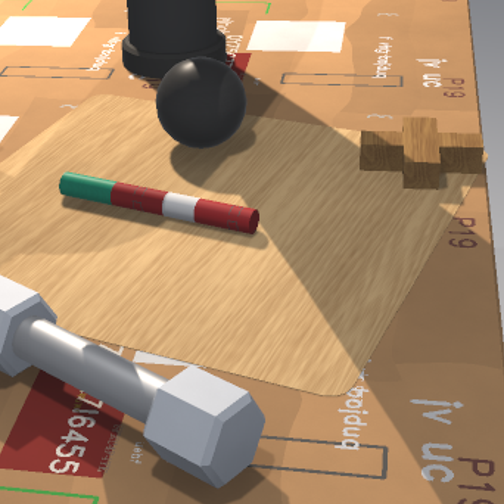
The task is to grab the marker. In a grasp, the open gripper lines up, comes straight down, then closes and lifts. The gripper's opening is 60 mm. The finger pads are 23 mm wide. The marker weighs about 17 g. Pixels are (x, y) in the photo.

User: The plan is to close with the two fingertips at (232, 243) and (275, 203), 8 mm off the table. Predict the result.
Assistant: It's held firmly, and lifts cleanly.
